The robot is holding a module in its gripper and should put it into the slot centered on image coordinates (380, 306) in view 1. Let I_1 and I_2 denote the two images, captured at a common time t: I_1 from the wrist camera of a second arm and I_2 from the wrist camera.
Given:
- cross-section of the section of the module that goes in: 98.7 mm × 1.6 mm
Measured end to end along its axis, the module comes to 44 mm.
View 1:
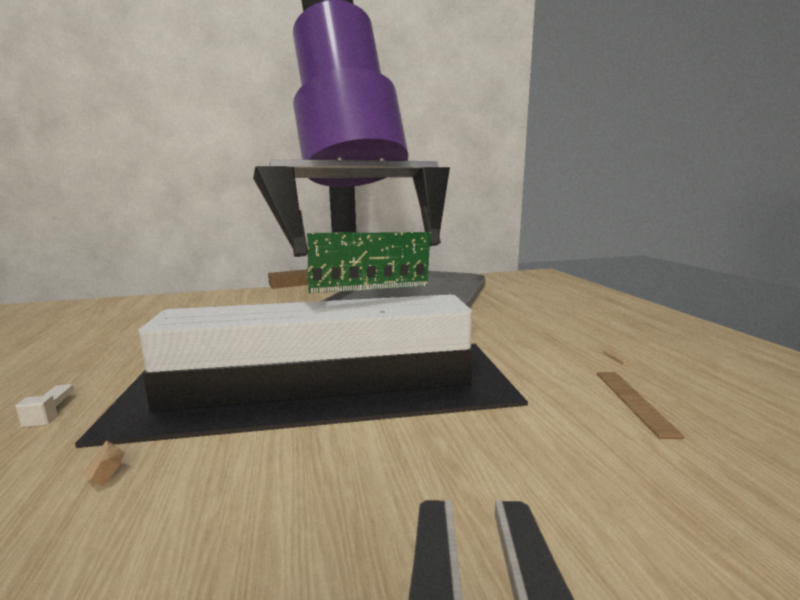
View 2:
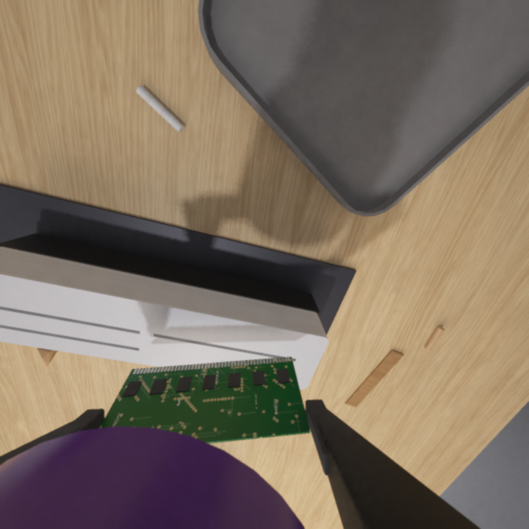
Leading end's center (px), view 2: (214, 363)
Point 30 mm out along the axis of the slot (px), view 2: (221, 387)

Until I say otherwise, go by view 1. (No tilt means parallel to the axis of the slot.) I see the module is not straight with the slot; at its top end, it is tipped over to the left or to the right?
It is tipped to the right.

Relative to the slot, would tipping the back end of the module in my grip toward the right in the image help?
No
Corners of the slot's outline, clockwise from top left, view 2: (156, 334), (294, 358), (293, 361), (156, 337)
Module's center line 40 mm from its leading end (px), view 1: (372, 237)

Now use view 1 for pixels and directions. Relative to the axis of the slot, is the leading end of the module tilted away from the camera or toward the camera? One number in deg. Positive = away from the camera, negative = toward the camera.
0
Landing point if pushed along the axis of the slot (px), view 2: (217, 346)
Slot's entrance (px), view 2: (227, 348)
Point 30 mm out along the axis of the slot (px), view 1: (379, 269)
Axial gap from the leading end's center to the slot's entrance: 14 mm
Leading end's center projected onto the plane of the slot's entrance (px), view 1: (371, 307)
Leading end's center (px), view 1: (371, 289)

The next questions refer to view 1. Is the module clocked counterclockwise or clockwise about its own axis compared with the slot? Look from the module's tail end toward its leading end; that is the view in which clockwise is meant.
Counterclockwise
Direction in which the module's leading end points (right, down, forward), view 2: [-0.08, -0.40, 0.91]

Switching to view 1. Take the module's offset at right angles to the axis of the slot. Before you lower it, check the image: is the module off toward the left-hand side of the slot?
Yes

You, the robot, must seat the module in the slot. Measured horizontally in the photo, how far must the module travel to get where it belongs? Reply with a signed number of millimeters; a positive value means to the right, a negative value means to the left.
+7 mm
